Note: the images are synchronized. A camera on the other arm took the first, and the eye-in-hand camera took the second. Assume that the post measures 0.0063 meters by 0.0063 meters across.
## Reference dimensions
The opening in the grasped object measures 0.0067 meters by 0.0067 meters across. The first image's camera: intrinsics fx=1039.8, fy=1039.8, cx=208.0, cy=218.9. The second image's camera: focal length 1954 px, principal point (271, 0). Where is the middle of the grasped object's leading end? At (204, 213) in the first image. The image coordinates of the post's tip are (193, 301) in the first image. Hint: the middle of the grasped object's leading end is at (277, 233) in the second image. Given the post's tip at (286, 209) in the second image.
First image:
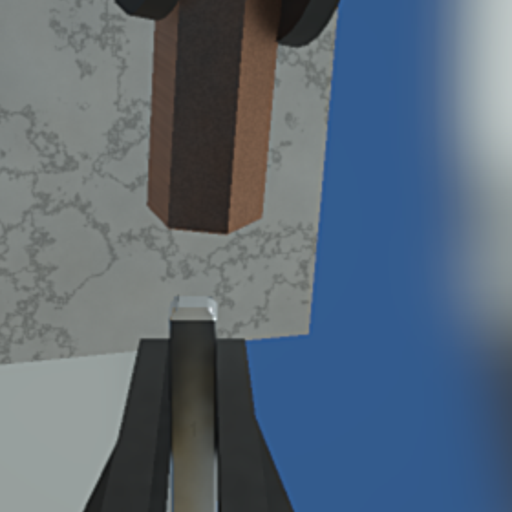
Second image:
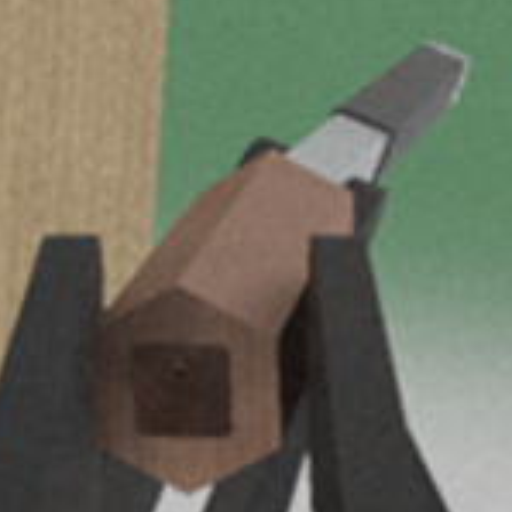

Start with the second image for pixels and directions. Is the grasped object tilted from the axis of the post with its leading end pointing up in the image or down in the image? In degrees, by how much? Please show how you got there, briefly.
Leading end at (277, 233)
30 mm back along its center line: (205, 353)
If it were straight, that would be at (192, 313)
The difference has a component of 39.6 px down in the image
At about 13.72 px/mm, that's 39.6 / 13.72 = 2.9 mm
Its rear end leans asin(2.9 / 30) = 6° that way, so its leading end points up in the image
Answer: up, 6°
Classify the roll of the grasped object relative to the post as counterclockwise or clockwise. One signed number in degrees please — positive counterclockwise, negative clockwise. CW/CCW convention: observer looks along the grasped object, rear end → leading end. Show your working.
Across its leading end, its midline runs from (202, 232) to (353, 234)
Matched to the post, that would run from (207, 204) to (348, 263)
So it's rolled about 23° counterclockwise
Answer: 23
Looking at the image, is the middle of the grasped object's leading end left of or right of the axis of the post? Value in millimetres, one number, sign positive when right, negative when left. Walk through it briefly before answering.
Leading end at (277, 233), post at (286, 209)
Gap along the axis ≈ 12.1 mm
Pushed straight on, it lands at (304, 208)
Its miss has a component of 17.7 px right
Scale that way ≈ 10.64 px/mm
Offset = 17.7 / 10.64 = 1.7 mm
Answer: 1.7
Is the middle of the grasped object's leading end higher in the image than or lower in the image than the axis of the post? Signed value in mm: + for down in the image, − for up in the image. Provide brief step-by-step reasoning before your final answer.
Leading end at (277, 233), post at (286, 209)
Gap along the axis ≈ 12.1 mm
Pushed straight on, it lands at (304, 208)
Its miss has a component of 1.5 px up in the image
Scale that way ≈ 10.64 px/mm
Offset = 1.5 / 10.64 = 0.1 mm
Answer: -0.1
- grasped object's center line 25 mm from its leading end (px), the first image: (216, 23)
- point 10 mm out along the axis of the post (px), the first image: (192, 230)
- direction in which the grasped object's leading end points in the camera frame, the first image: [-0.06, 0.92, 0.38]
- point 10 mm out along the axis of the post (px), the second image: (263, 229)
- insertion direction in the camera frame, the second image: [0.20, -0.07, 0.98]
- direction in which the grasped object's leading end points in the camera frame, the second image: [0.18, -0.17, 0.97]
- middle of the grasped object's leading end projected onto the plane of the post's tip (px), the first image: (204, 299)
